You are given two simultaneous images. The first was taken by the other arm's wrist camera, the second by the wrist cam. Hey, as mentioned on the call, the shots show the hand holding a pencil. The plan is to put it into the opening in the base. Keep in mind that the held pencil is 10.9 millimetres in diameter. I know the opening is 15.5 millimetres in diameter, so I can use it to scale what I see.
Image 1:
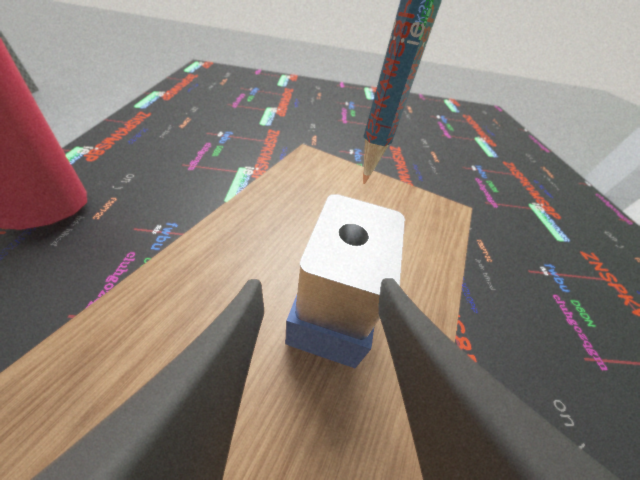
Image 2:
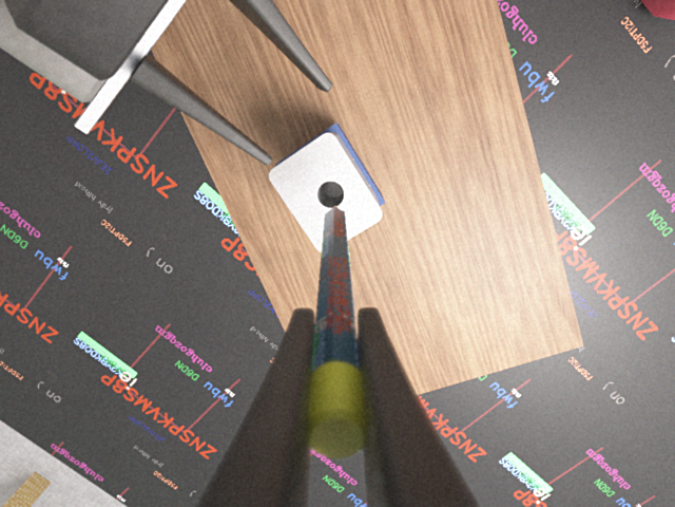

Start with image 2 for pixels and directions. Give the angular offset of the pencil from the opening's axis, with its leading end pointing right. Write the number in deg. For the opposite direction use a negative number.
-3
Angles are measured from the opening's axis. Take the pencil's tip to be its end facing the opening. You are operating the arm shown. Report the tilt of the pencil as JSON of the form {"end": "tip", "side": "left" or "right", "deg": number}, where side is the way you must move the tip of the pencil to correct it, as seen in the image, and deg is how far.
{"end": "tip", "side": "right", "deg": 3}
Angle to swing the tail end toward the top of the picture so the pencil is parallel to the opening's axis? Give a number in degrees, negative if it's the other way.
5
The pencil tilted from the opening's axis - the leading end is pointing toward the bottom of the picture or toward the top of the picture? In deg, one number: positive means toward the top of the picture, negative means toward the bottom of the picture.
5
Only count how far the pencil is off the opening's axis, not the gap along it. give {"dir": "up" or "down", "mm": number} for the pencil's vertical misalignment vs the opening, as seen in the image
{"dir": "down", "mm": 1.6}
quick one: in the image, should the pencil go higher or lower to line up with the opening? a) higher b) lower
a
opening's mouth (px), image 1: (353, 234)
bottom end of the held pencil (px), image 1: (364, 183)
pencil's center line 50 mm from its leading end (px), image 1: (410, 32)
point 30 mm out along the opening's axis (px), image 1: (369, 184)
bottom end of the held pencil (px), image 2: (335, 207)
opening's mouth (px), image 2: (330, 194)
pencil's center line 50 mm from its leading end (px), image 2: (335, 243)
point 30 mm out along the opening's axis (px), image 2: (327, 204)
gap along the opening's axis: 27.5 mm
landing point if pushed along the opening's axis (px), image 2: (337, 197)
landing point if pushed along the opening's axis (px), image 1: (350, 228)
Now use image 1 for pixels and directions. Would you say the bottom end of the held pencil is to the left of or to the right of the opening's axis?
left
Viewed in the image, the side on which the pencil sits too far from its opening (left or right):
Left
